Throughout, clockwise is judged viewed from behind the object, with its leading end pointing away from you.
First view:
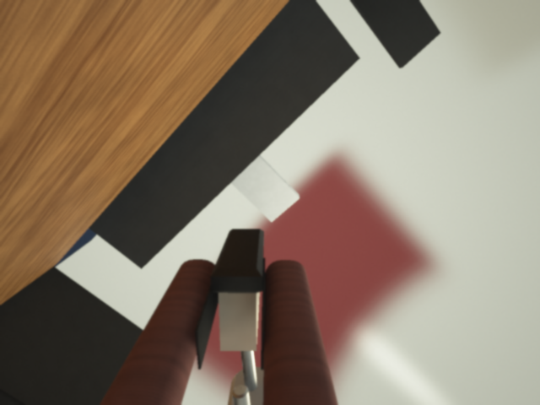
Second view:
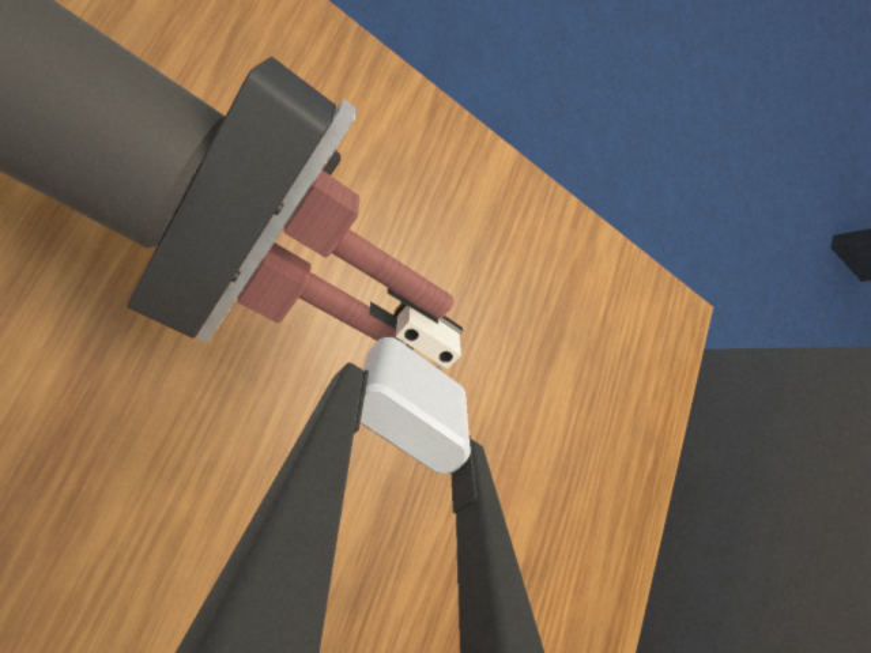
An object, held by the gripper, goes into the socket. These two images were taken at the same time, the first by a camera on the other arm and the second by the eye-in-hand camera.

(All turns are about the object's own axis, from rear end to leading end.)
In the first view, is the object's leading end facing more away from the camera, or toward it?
toward
